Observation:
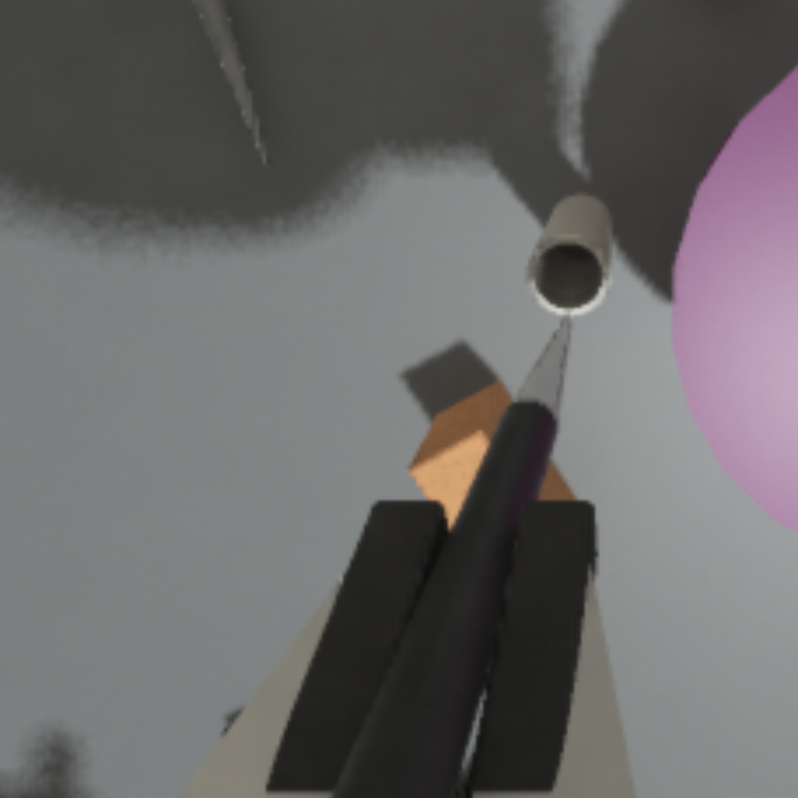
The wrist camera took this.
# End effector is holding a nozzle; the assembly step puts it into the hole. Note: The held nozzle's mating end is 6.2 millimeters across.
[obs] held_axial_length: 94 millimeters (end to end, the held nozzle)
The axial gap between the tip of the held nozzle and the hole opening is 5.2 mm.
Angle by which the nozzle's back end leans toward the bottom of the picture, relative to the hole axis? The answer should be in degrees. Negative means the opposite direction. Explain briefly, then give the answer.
Leading end at (569, 316)
50 mm back along its center line: (510, 477)
If it were straight, that would be at (540, 456)
The difference has a component of 21.1 px toward the bottom of the picture
At about 9.65 px/mm, that's 21.1 / 9.65 = 2.2 mm
Its back end leans asin(2.2 / 50) = 3° that way, so its leading end points toward the top of the picture
So: 3

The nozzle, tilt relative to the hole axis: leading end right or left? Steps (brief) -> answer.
Leading end at (569, 316)
50 mm back along its center line: (510, 477)
If it were straight, that would be at (540, 456)
The difference has a component of 31.1 px left
At about 10.51 px/mm, that's 31.1 / 10.51 = 3.0 mm
Its back end leans asin(3.0 / 50) = 3° that way, so its leading end points right
So: right

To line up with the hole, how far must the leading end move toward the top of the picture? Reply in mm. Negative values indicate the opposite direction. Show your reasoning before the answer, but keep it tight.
Leading end at (569, 316), hole at (568, 276)
Gap along the axis ≈ 5.2 mm
Pushed straight in, it lands at (571, 307)
Its miss has a component of 31.1 px toward the bottom of the picture
Scale that way ≈ 6.21 px/mm
Offset = 31.1 / 6.21 = 5.0 mm
So: 5.0
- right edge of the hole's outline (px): (602, 275)
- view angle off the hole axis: 13°
